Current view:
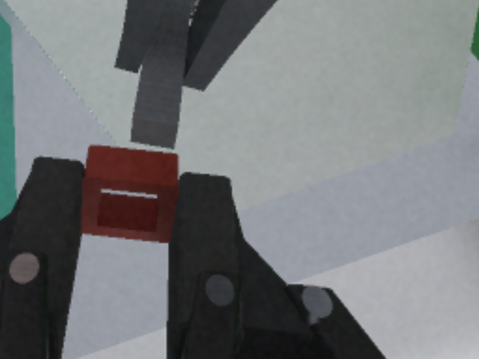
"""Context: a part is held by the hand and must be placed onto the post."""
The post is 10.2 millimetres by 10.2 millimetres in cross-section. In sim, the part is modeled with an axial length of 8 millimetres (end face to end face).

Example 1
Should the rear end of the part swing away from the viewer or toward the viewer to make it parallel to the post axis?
Away
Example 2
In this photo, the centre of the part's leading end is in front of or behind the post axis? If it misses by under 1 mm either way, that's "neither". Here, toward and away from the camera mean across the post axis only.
Behind
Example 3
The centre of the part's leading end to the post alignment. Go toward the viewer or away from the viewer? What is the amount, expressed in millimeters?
2.2 mm toward
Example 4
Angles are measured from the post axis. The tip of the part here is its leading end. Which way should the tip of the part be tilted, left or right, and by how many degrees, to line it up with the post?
Right, 4 degrees
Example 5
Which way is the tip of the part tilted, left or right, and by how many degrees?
Left, 4 degrees
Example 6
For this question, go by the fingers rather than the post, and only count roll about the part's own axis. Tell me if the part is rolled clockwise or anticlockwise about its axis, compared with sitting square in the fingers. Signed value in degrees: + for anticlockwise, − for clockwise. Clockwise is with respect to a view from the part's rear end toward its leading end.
0
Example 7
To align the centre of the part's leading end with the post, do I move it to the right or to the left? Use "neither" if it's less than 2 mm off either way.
Right
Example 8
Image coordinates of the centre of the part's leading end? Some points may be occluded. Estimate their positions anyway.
[131, 177]
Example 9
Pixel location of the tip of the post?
[153, 134]
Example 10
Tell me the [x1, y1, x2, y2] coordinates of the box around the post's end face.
[130, 117, 178, 149]
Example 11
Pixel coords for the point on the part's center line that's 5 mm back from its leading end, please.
[129, 199]
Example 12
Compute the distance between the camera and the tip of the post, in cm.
12.8 cm
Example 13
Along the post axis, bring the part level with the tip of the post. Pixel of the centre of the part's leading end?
[138, 136]
